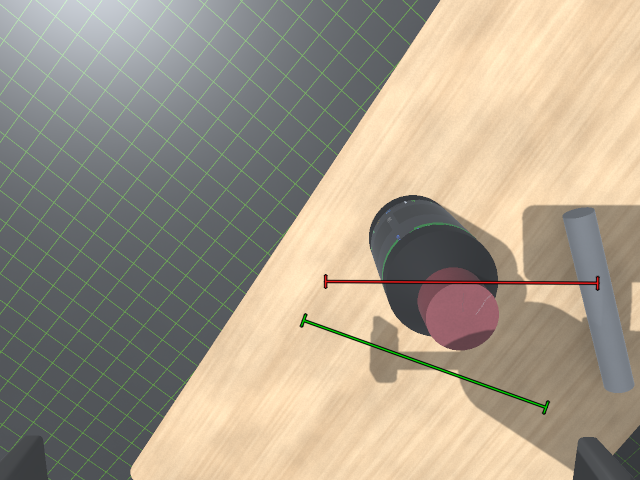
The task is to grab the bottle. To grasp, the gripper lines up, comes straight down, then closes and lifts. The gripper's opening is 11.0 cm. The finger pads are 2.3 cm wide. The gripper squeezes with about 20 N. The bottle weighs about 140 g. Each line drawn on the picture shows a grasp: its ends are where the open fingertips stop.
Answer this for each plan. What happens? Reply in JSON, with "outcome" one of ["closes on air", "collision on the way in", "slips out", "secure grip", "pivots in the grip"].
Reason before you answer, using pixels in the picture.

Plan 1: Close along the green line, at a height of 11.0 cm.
Open fingertips: (303, 320) and (545, 407)
Way in: clear.
Between the pads: nothing. They close 0.3 cm to the side of it.
Answer: {"outcome": "closes on air"}
